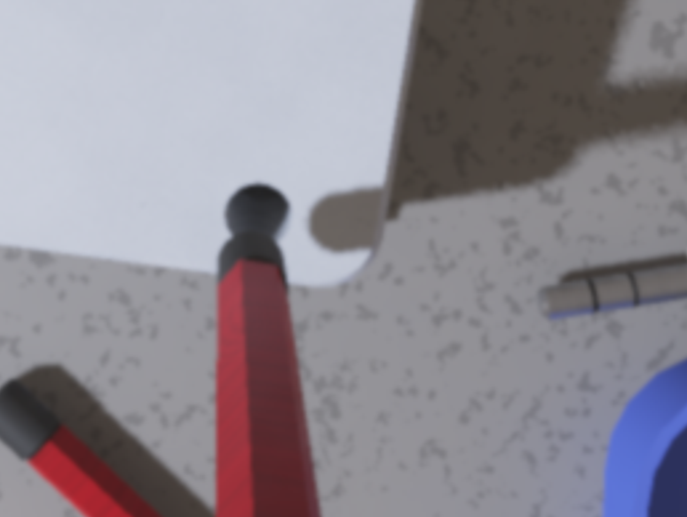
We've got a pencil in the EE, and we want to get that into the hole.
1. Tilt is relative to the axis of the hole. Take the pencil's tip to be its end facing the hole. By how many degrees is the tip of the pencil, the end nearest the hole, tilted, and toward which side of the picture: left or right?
3.0° to the left
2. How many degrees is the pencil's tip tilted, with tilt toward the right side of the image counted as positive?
-3.0°
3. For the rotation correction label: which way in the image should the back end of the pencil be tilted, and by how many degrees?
Left, 3.0°
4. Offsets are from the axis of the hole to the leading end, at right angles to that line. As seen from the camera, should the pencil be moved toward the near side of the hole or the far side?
near
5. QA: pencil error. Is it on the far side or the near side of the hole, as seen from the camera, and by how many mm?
Far side, 3 mm
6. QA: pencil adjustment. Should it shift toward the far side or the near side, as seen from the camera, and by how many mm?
Near side, 3 mm
